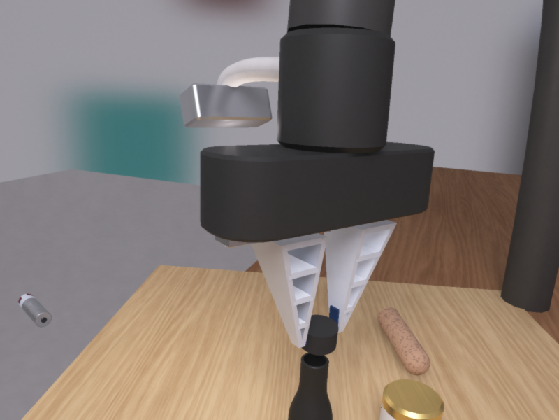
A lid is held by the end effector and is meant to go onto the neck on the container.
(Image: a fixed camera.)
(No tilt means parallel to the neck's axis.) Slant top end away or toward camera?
away
